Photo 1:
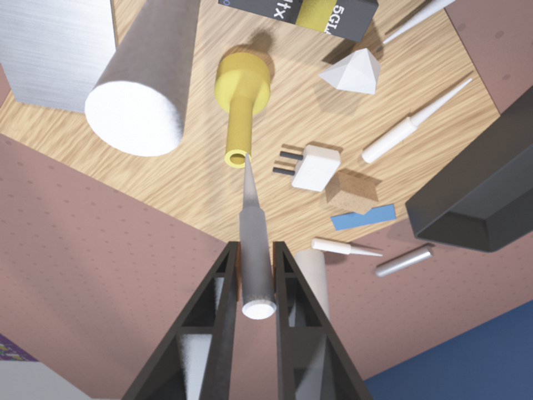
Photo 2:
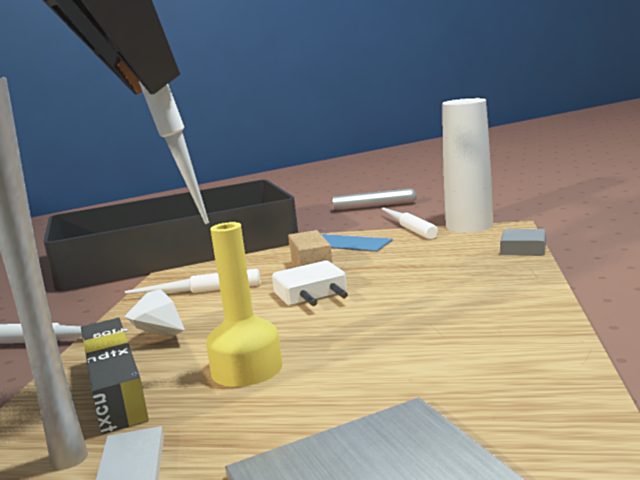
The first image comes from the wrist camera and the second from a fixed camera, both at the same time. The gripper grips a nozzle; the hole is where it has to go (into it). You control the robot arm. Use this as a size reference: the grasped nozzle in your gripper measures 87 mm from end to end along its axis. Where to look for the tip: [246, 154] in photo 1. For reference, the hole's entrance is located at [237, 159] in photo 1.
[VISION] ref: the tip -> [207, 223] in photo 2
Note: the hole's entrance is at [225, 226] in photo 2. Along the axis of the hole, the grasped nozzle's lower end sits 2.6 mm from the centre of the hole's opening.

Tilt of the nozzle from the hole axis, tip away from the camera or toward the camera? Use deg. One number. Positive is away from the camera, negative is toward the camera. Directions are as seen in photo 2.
0.2

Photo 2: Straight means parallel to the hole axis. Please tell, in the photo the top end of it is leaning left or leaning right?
left

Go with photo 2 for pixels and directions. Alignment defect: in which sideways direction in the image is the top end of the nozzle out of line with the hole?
Left

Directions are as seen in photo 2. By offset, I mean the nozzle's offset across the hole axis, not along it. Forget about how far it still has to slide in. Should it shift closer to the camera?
Yes

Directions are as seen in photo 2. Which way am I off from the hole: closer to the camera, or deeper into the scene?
Deeper into the scene.
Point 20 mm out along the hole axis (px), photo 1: [235, 189]
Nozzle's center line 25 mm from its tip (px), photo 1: [249, 186]
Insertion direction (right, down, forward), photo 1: [0.00, -0.80, 0.60]
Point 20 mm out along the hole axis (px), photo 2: [219, 184]
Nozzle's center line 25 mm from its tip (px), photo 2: [187, 171]
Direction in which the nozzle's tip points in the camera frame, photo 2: [0.30, 0.90, 0.31]
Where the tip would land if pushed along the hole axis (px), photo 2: [207, 228]
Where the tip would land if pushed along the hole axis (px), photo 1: [247, 150]

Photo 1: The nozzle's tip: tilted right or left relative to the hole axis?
Left

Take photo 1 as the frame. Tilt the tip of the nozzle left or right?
Right
